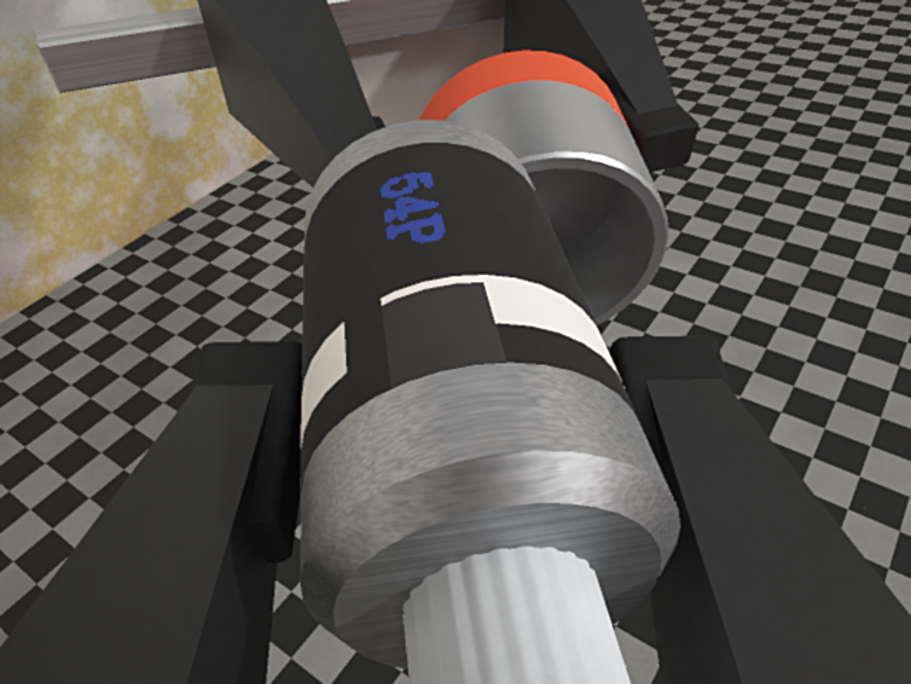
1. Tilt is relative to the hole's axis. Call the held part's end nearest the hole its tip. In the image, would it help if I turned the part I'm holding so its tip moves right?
Yes
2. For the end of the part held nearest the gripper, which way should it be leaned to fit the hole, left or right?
left
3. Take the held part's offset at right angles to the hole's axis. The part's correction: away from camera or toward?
Away from the camera.
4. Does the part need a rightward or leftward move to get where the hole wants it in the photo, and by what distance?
Rightward, 13.2 mm
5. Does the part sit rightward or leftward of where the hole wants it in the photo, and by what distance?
Leftward, 13.2 mm
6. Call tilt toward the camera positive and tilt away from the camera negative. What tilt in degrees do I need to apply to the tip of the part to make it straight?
+4.6°
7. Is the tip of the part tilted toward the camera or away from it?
away
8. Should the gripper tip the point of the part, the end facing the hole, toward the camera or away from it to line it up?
Toward the camera
